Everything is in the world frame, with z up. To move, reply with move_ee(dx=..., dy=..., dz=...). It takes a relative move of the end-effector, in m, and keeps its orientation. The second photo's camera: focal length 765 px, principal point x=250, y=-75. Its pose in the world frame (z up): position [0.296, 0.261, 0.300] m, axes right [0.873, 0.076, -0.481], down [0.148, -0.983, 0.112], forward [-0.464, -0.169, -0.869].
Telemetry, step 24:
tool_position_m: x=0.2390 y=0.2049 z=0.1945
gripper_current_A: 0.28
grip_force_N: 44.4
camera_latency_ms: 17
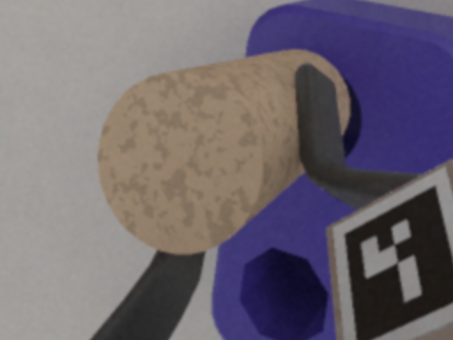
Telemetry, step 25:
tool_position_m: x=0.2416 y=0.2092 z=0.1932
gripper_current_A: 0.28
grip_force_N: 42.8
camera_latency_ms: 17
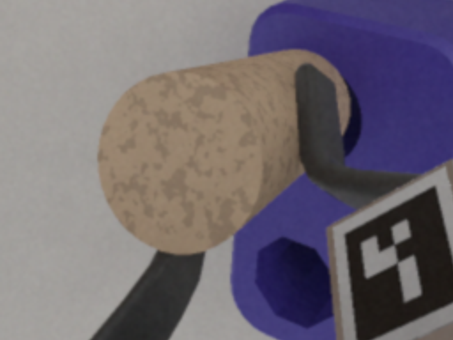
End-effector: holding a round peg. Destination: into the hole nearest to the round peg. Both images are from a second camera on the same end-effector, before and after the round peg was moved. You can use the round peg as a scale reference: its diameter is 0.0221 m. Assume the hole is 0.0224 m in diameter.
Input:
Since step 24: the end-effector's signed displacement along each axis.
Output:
x=0.0026 y=0.0043 z=-0.0013
